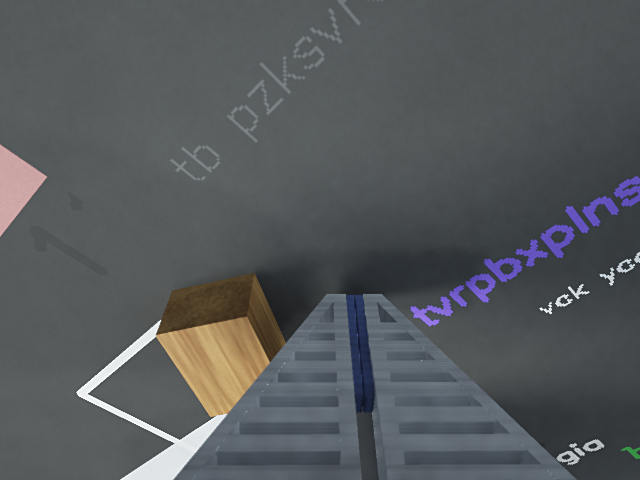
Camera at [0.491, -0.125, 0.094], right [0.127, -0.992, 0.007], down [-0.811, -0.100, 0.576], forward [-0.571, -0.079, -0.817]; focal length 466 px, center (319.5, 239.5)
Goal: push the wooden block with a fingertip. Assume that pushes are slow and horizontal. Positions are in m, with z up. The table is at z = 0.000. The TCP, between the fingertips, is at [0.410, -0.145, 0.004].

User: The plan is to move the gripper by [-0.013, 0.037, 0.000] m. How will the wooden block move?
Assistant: It slides, and turns counterclockwise by about 65° (seen from above).

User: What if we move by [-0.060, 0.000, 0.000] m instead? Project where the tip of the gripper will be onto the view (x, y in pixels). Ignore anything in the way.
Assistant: [323, 435]
